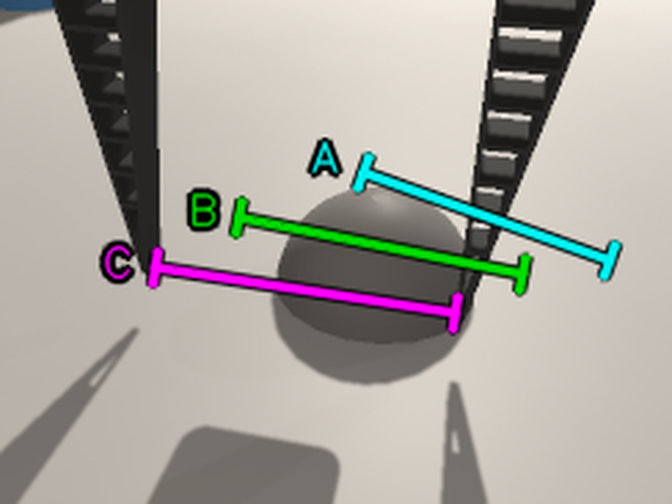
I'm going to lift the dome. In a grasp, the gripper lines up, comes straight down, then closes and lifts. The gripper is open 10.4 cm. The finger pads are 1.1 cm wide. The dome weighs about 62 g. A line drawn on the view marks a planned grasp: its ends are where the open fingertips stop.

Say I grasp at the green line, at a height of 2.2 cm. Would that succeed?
No.
